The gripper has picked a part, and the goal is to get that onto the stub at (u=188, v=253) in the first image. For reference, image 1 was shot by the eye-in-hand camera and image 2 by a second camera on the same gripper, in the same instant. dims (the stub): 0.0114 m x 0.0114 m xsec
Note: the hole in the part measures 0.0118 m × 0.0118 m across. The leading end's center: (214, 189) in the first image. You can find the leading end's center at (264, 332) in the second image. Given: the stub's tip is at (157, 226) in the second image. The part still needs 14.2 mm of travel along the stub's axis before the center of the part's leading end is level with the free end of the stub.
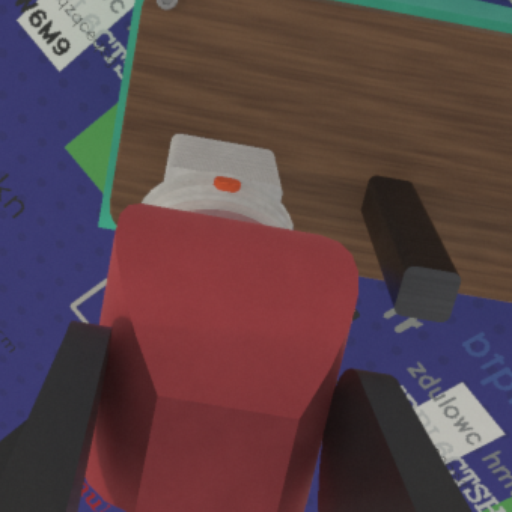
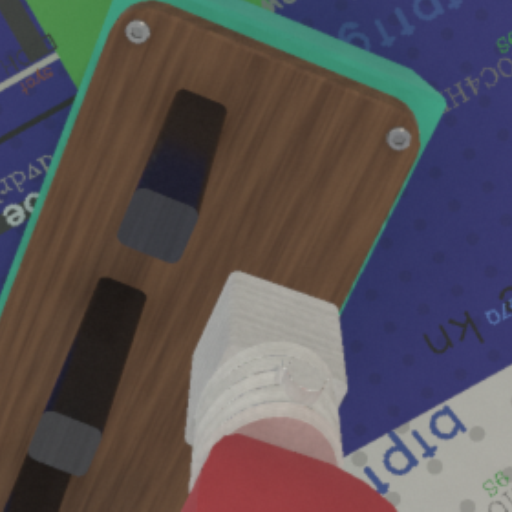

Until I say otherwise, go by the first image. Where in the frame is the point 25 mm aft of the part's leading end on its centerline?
(214, 252)
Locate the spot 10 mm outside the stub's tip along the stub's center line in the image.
(185, 280)
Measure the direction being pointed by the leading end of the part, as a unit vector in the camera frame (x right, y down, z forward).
[0.00, -0.22, 0.97]
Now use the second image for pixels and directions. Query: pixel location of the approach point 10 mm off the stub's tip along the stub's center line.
(146, 258)
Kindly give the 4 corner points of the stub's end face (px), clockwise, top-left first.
(137, 184), (201, 210), (177, 266), (113, 241)
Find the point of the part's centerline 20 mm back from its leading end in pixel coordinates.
(265, 427)
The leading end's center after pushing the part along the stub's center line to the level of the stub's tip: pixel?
(271, 280)
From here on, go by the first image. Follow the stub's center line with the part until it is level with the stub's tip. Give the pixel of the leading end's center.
(215, 156)
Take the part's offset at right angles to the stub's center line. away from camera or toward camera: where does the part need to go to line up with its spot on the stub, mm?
away from camera, 20.7 mm
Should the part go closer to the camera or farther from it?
Farther
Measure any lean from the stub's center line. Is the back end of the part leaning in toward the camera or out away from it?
toward
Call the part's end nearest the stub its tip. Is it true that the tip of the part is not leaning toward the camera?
Yes
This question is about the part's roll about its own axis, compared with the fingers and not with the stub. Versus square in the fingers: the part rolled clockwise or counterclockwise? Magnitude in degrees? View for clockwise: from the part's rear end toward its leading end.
0°
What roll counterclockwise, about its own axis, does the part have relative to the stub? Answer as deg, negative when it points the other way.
0
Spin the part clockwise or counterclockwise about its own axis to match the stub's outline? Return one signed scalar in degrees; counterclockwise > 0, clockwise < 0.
0
